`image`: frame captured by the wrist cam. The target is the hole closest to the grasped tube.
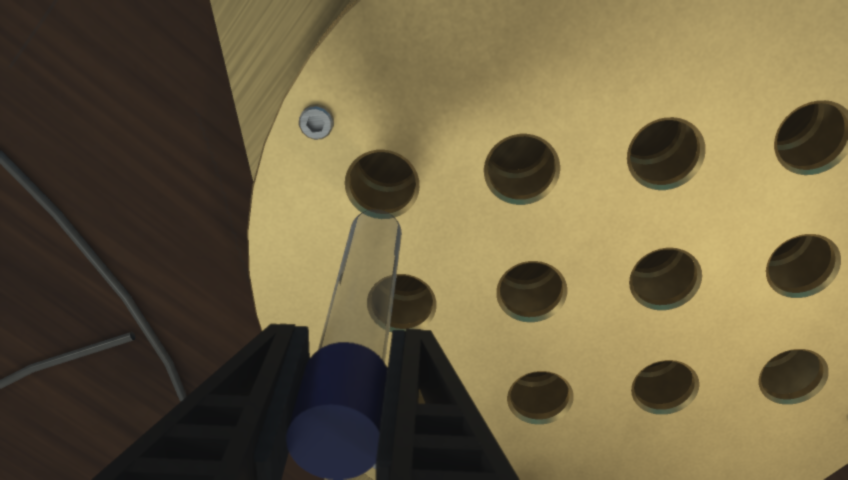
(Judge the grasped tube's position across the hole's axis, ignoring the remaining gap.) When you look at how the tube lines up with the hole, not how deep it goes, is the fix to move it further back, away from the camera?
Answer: No
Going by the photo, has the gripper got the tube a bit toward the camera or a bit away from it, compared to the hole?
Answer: A bit away from the camera, 4 mm.
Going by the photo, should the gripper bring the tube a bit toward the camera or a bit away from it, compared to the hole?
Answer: A bit toward the camera, 4 mm.
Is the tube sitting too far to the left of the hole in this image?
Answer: No
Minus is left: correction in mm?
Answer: -1 mm
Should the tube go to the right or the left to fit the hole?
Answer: It should go to the left.
